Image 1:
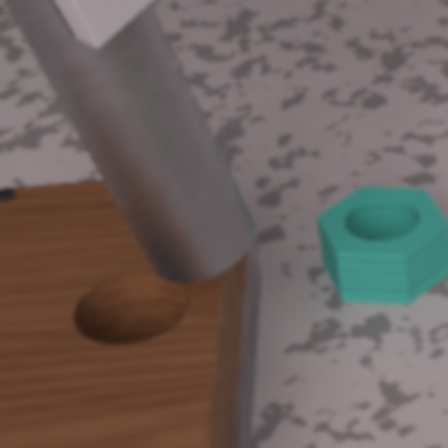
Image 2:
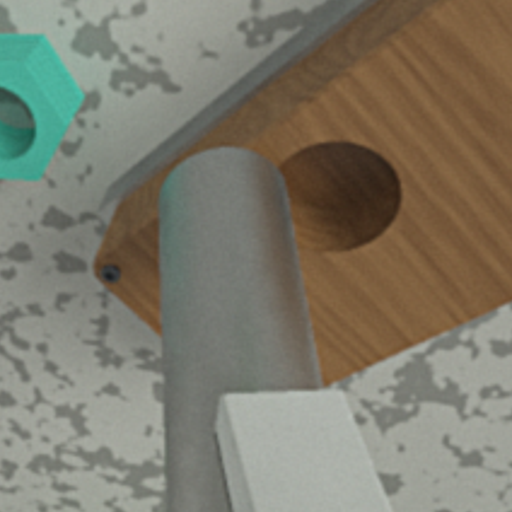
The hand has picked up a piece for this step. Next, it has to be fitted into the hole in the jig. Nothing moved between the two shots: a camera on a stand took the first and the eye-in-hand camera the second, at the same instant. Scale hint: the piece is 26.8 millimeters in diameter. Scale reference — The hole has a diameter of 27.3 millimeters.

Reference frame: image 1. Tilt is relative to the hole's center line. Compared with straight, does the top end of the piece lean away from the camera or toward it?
toward

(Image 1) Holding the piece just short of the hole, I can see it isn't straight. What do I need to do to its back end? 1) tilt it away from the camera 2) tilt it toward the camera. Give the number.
1

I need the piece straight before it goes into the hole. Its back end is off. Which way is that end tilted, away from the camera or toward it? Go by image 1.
Toward the camera.

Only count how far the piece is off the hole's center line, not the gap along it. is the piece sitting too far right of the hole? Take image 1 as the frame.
yes

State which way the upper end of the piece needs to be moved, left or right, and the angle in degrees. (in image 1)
Right, 13 degrees

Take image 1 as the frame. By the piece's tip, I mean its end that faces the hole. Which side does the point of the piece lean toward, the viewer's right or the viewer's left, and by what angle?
The viewer's right, 13°

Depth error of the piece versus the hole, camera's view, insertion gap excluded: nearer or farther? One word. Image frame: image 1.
farther

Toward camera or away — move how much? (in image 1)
11.6 mm toward the camera.

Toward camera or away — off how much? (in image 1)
11.6 mm away from the camera.
